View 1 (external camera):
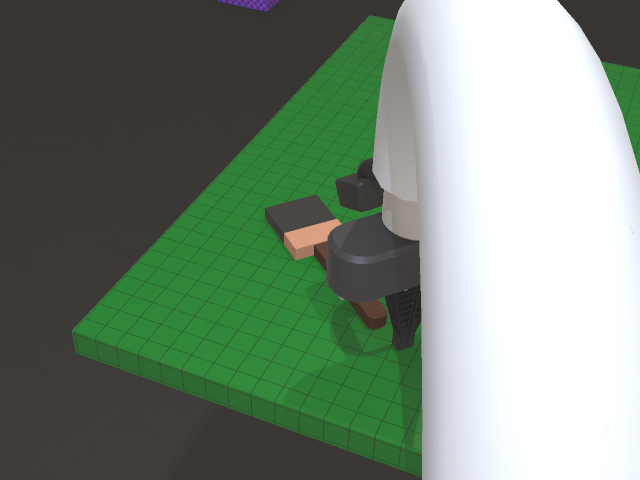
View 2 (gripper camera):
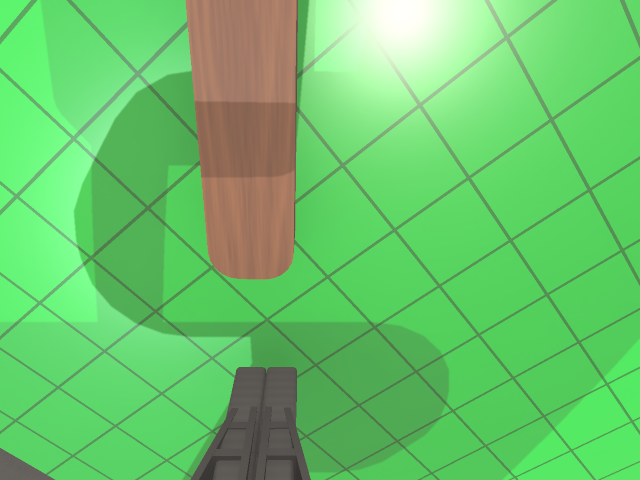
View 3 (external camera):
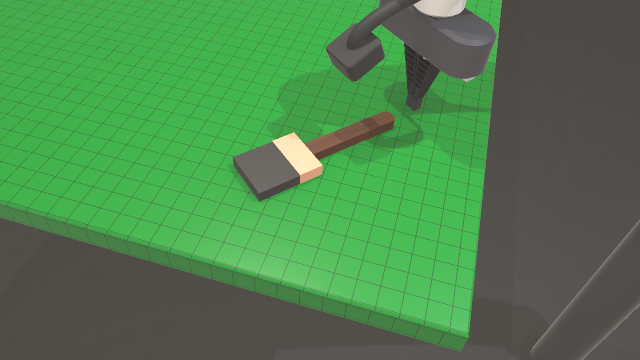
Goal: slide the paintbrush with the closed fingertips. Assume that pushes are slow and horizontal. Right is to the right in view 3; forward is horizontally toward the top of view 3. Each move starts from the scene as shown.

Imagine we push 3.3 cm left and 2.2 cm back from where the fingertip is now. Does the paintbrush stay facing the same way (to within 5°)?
Yes.

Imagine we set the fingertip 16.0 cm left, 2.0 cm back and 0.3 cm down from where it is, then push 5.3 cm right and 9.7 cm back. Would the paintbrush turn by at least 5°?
Yes

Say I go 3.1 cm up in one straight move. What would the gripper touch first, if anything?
Nothing

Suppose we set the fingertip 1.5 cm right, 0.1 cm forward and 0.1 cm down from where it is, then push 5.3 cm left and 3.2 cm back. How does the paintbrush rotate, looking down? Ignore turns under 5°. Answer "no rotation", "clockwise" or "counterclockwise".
no rotation

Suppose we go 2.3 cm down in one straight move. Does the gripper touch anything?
Yes
